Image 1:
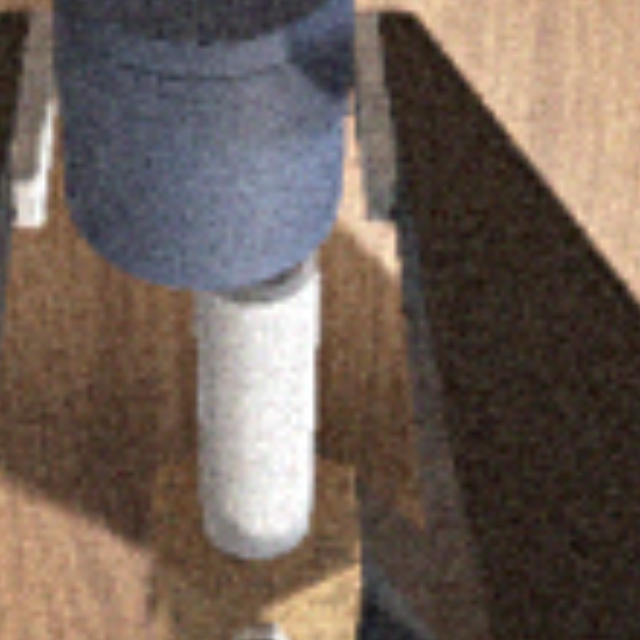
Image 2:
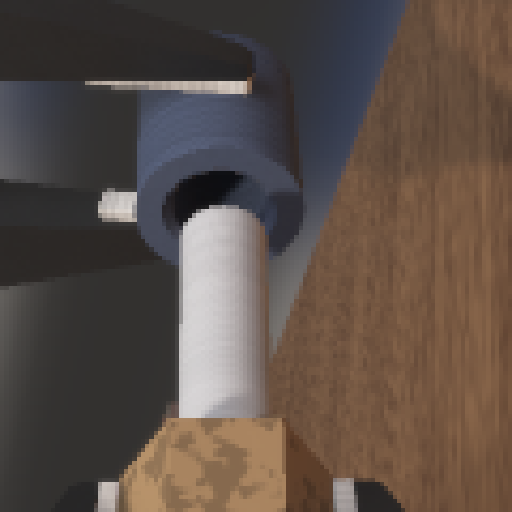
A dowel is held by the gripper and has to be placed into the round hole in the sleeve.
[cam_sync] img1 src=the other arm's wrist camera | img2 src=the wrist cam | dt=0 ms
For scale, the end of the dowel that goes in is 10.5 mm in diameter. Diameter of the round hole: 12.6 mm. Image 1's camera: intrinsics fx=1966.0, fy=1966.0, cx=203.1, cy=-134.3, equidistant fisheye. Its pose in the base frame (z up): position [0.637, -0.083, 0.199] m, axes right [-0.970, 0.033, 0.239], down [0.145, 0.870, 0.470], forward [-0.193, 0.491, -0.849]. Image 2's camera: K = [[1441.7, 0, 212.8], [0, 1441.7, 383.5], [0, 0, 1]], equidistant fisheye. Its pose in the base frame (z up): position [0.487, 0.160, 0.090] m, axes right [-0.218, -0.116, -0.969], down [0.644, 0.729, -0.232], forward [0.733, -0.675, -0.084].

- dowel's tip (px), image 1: [256, 251]
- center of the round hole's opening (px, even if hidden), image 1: [203, 184]
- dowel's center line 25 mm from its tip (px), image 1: [256, 432]
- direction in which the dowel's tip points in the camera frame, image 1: [-0.02, -0.81, -0.59]
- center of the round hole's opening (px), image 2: [219, 212]
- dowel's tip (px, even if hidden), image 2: [223, 232]
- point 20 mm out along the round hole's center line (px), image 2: [223, 322]
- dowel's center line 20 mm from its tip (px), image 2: [225, 348]
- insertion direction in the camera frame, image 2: [-0.02, -0.75, 0.66]
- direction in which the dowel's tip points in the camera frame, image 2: [0.00, -0.74, 0.67]
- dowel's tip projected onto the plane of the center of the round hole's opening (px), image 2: [222, 187]
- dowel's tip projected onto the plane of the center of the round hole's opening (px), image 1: [258, 181]
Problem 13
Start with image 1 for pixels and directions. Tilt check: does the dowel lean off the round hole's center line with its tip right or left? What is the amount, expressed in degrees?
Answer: 1° left
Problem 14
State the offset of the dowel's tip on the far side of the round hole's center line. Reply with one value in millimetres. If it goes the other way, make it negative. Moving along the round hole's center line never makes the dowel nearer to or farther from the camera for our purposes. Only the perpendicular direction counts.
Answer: +0.5
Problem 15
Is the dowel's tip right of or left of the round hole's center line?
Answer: right
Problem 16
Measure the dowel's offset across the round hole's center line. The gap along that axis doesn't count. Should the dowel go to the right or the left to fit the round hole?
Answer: It should go to the left.
